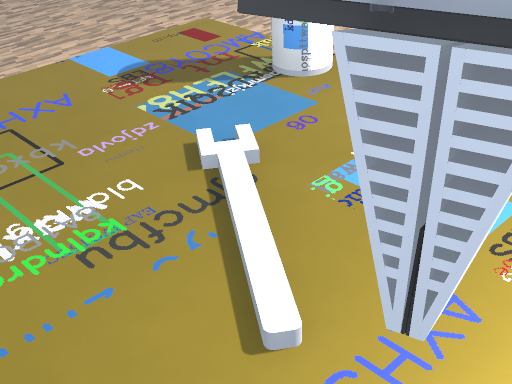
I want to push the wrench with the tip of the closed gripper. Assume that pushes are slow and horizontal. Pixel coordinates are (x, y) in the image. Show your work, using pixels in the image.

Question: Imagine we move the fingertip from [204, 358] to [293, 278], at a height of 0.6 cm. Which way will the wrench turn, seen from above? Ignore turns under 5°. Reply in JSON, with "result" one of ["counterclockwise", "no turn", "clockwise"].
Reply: Center of mass: [243, 202]
Looking along the push, its line passes 6.3 cm right of the center of mass.
Pushing on the right turns it counterclockwise.
Answer: {"result": "counterclockwise"}
